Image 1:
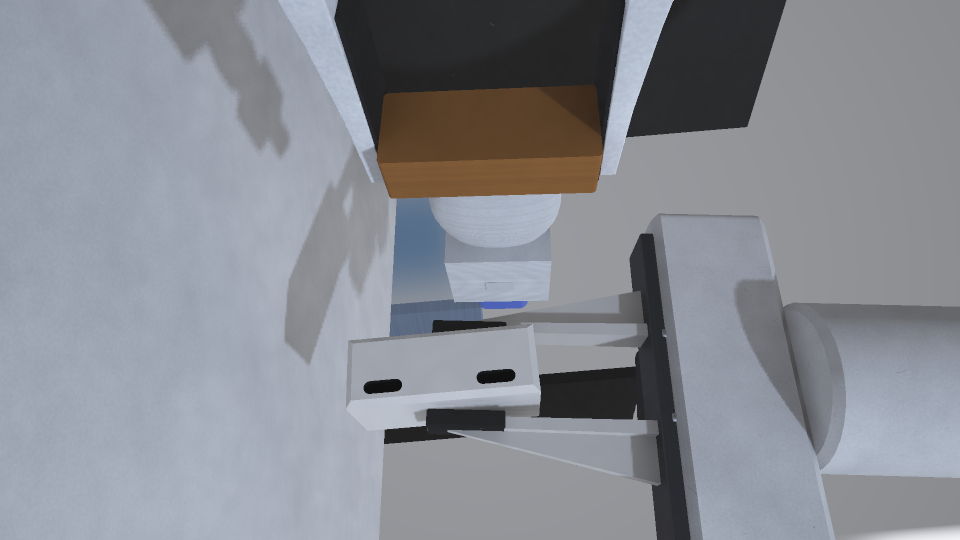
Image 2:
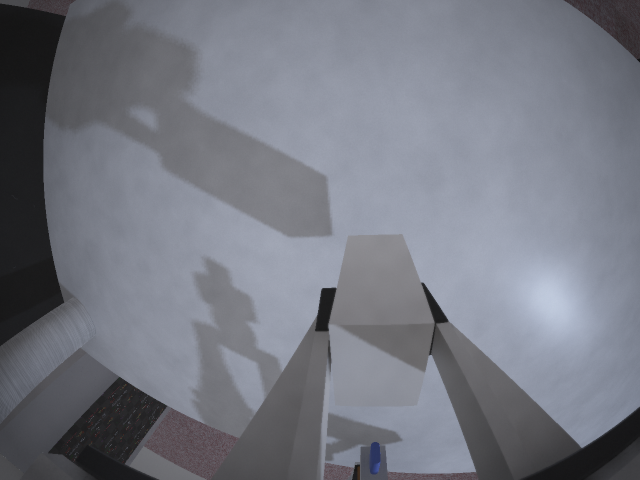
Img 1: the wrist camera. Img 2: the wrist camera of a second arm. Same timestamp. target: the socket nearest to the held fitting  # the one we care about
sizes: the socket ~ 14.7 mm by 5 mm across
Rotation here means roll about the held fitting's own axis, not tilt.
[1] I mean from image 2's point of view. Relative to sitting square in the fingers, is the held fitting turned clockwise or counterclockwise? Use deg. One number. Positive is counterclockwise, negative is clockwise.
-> 0
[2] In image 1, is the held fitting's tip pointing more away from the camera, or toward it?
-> away
